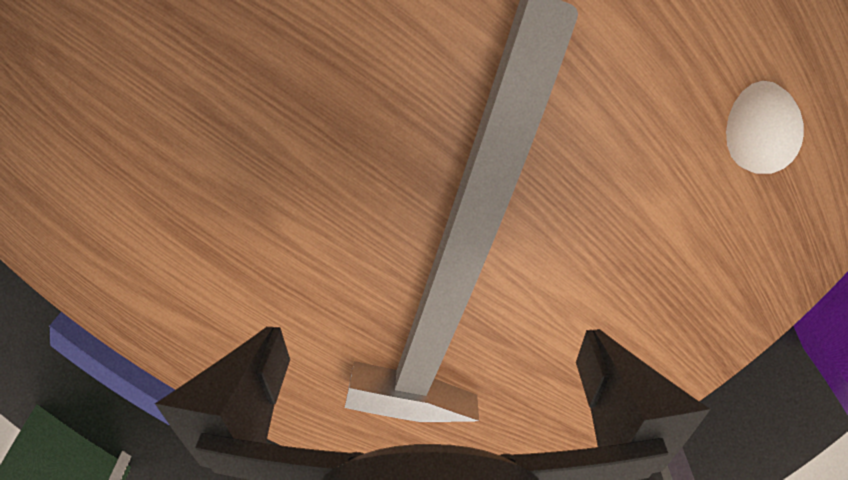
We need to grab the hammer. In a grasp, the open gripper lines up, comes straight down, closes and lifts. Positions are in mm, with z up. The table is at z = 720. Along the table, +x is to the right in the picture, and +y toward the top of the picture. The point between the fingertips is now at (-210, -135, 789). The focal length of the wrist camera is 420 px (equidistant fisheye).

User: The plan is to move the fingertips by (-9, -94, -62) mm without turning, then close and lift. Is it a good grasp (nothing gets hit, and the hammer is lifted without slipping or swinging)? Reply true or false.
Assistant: true
